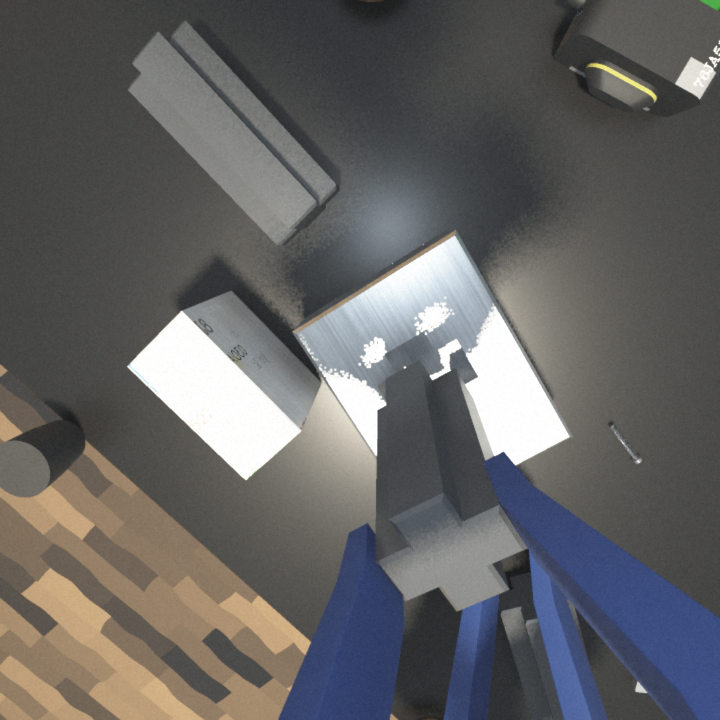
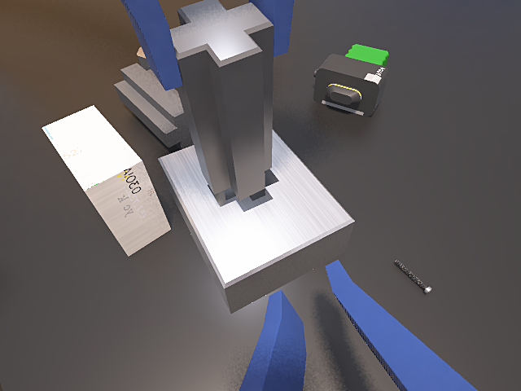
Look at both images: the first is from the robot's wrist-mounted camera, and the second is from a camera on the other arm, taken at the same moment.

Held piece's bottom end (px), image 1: (424, 402)
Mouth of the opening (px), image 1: (427, 381)
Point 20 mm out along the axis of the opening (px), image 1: (430, 395)
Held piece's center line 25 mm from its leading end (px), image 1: (429, 433)
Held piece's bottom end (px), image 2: (237, 171)
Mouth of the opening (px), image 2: (243, 182)
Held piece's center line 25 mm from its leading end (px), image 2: (233, 144)
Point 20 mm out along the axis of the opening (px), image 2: (240, 160)
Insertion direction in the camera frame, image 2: [0.03, 0.63, 0.78]
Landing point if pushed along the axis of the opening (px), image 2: (239, 188)
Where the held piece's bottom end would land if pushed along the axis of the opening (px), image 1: (422, 391)
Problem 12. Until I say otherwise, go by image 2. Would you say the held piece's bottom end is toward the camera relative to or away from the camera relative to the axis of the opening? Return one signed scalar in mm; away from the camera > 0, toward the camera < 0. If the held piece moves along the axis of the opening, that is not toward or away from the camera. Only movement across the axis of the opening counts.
-4.5
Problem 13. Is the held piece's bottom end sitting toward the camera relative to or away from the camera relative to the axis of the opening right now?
Toward
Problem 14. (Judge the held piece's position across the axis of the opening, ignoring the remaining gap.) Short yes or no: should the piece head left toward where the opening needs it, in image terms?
No
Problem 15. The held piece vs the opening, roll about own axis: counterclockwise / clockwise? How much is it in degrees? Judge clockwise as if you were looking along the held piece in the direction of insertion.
0°
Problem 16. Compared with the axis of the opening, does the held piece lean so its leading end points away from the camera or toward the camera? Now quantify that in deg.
Away, 8°
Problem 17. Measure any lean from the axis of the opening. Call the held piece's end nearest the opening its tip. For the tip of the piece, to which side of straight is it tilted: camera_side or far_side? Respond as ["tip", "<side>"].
["tip", "far_side"]
